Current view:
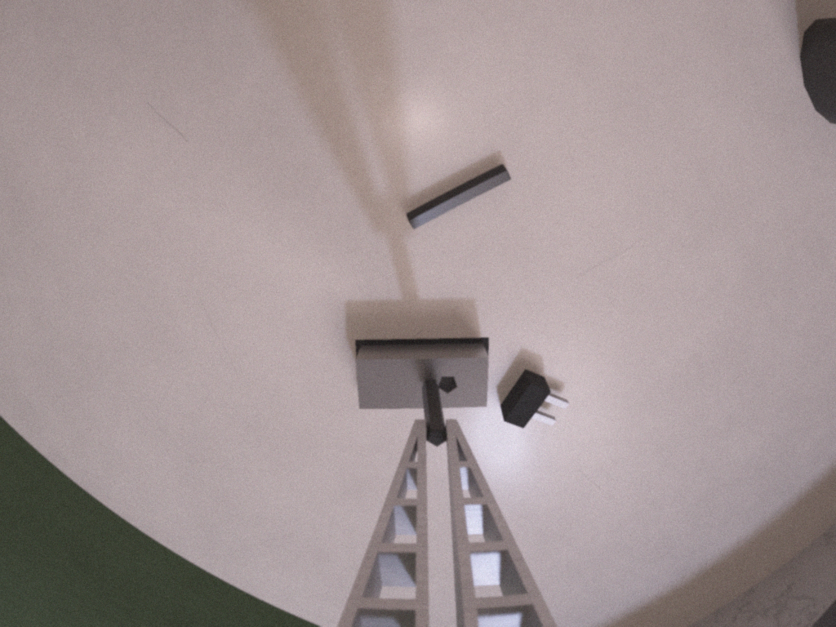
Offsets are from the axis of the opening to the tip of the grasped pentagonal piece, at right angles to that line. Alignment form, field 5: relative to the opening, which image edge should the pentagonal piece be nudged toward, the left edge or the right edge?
Right edge
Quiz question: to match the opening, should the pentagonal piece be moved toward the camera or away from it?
Away from it
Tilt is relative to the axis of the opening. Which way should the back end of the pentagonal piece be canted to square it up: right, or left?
It should be canted left.
